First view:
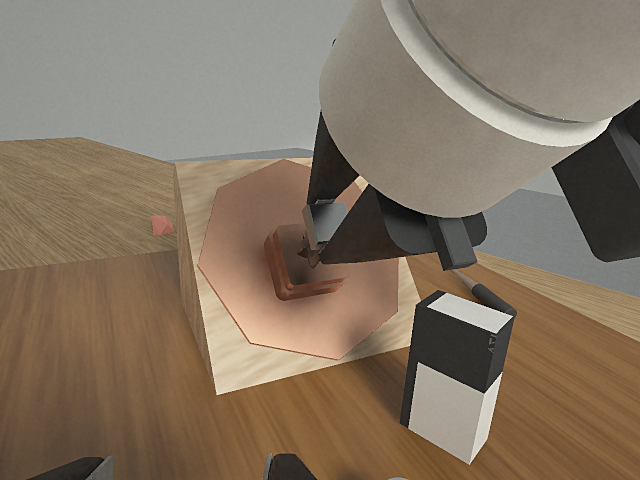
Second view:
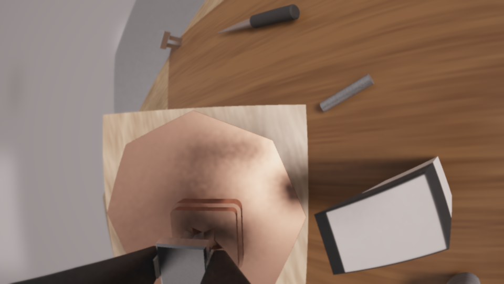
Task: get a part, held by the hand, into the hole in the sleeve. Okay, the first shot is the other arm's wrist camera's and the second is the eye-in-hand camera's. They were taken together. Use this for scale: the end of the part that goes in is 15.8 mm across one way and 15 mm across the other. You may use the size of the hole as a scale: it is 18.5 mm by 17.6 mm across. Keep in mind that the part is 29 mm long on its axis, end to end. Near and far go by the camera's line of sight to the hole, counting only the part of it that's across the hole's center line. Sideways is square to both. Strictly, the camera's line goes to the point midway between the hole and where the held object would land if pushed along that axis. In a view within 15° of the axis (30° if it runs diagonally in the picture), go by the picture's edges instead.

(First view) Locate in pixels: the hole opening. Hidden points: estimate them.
x=313, y=251
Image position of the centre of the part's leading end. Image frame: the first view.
x=312, y=243
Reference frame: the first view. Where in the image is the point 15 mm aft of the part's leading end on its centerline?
x=322, y=232
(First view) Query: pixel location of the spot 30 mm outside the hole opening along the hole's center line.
x=334, y=227
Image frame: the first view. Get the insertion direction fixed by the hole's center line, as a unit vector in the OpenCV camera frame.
[-0.35, 0.41, 0.84]
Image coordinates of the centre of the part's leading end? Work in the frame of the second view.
x=195, y=242
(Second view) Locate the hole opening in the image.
x=204, y=243
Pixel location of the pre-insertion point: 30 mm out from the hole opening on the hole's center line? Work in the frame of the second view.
x=189, y=270
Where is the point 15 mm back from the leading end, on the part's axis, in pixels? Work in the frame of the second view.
x=189, y=255
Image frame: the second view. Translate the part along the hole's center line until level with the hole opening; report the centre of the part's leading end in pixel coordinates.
x=195, y=242
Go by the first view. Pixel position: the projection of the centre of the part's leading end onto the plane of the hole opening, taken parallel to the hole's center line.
x=312, y=243
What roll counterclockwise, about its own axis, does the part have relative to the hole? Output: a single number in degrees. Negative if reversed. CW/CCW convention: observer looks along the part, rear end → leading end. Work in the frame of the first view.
-1
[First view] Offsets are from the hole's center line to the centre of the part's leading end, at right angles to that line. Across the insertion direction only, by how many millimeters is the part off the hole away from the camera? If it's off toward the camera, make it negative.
+3 mm
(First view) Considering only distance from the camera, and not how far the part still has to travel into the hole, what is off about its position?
It is too far from the camera
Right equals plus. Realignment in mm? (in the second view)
4 mm
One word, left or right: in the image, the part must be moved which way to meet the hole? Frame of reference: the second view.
right
